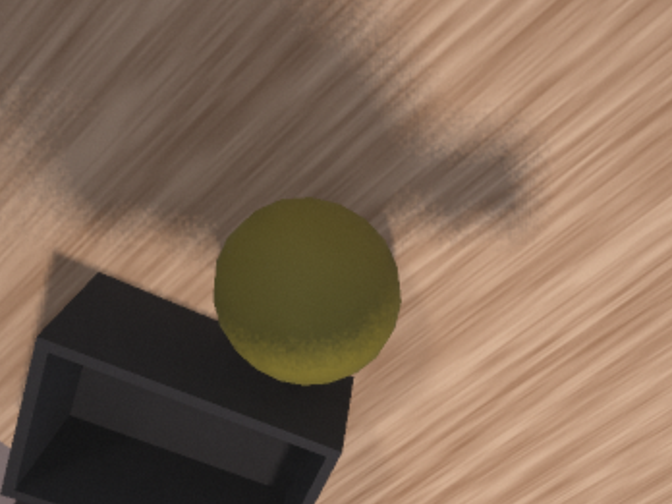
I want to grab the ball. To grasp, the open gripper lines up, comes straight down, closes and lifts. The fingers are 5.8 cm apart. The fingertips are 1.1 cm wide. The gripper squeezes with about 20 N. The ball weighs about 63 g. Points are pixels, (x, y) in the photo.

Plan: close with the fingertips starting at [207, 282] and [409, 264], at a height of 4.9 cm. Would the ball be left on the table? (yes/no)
yes
